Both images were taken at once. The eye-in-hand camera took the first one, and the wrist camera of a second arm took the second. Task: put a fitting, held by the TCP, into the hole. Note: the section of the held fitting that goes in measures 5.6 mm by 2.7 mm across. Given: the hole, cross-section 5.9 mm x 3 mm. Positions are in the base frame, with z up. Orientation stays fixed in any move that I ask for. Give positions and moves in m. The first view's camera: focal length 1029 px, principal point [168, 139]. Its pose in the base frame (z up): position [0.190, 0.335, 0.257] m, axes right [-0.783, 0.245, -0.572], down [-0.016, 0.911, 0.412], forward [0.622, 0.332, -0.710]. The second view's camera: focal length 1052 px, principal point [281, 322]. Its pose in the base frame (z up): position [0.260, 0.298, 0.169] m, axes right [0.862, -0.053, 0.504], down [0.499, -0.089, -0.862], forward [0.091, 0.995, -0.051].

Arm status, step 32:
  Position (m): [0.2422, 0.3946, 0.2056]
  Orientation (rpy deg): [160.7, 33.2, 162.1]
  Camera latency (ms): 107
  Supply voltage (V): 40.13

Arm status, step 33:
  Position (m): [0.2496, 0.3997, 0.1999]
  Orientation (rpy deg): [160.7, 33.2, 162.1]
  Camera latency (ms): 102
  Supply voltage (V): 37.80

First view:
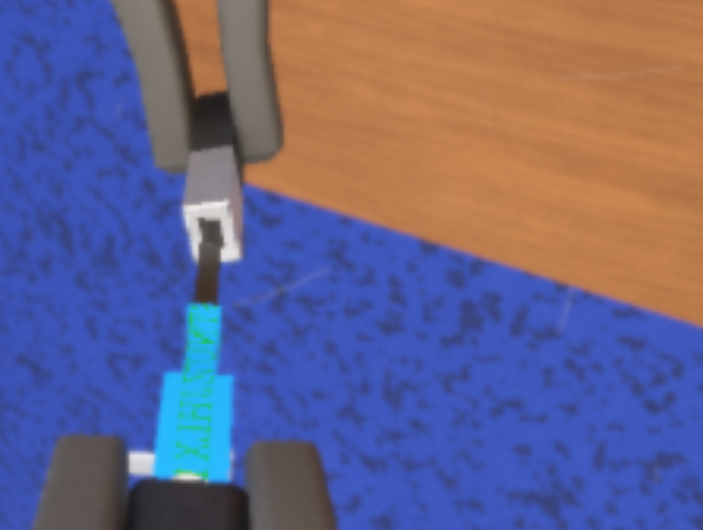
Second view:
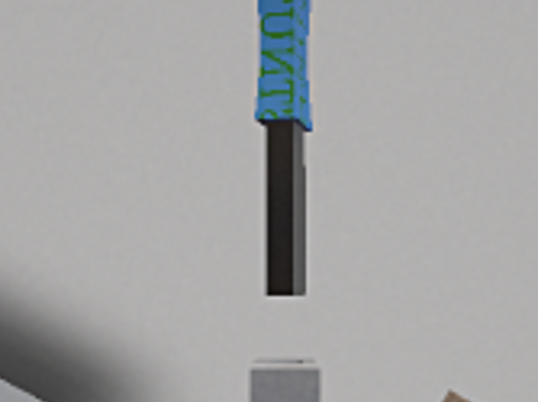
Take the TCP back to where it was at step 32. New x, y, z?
[0.2422, 0.3946, 0.2056]
